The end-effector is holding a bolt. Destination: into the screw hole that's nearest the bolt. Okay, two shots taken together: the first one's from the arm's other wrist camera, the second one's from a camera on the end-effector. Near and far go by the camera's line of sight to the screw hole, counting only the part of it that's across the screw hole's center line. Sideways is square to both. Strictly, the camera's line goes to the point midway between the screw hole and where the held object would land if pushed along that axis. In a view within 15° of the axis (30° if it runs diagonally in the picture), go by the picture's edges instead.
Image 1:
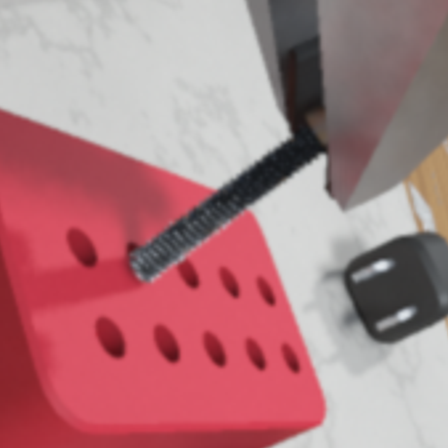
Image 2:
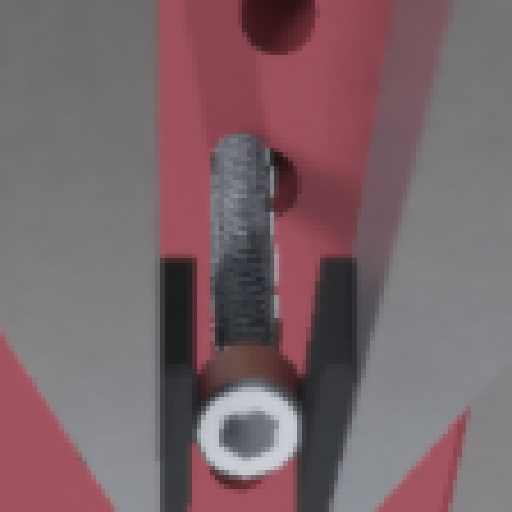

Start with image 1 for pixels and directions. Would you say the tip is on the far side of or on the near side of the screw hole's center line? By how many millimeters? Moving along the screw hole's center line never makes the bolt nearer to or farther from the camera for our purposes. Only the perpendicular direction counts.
near side, 2 mm
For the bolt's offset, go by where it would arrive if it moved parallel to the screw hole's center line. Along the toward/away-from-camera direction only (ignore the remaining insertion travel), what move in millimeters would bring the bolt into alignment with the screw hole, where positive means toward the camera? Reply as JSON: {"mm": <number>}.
{"mm": -2}
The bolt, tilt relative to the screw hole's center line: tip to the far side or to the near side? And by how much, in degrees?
near side, 7.3 degrees
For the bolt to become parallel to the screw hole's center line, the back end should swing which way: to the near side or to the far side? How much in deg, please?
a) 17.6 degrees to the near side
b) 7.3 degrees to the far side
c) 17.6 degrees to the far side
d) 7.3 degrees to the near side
d
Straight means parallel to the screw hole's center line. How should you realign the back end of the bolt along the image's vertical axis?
Tilt it down
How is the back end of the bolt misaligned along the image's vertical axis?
Tilted up
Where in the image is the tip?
(138, 269)
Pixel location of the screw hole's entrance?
(139, 260)
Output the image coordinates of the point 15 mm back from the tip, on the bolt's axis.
(246, 189)
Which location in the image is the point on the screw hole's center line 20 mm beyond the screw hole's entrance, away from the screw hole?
(288, 174)
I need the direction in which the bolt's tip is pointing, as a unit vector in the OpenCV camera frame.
[-0.80, 0.50, 0.33]
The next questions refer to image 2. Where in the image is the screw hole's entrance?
(263, 184)
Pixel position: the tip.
(239, 161)
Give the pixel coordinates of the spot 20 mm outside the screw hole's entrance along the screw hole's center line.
(220, 340)
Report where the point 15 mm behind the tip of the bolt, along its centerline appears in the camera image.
(244, 294)
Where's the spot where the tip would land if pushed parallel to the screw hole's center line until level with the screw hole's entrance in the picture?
(240, 158)
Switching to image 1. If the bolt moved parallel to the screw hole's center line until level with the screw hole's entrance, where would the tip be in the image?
(135, 271)
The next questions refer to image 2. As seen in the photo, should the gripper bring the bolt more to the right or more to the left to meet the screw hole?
It should bring it more to the right.
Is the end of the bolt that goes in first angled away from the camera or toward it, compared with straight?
toward
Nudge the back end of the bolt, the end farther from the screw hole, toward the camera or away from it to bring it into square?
Toward the camera
